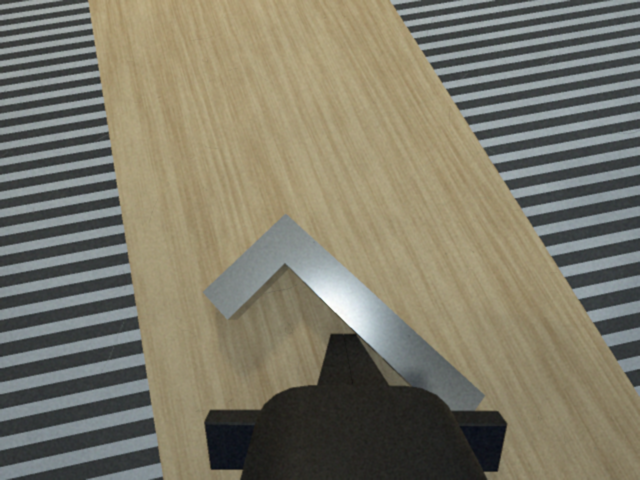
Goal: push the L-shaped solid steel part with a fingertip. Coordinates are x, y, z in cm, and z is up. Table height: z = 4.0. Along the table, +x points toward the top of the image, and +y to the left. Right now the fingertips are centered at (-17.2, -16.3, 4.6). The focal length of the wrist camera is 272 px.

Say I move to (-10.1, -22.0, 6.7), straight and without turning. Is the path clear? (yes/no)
no

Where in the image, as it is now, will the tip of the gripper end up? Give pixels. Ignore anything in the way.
(447, 208)
